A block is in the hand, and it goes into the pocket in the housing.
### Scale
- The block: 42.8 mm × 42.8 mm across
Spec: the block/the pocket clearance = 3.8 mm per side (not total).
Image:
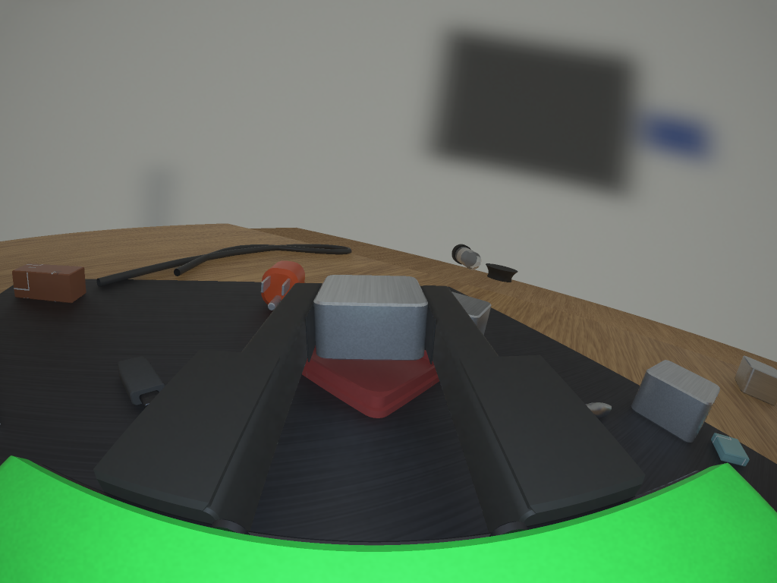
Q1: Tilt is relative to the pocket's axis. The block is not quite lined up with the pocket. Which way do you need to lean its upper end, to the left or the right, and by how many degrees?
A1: To the right, 7°
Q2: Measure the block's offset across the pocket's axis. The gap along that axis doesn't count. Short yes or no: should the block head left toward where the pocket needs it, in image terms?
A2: No
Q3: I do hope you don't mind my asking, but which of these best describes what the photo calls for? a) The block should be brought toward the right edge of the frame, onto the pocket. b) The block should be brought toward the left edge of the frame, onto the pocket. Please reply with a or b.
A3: a
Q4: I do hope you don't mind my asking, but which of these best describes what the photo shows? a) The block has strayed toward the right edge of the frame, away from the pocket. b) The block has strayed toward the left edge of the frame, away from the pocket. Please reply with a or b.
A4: b
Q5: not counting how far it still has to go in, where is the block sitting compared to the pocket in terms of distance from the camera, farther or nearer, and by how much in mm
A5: nearer, 3.8 mm
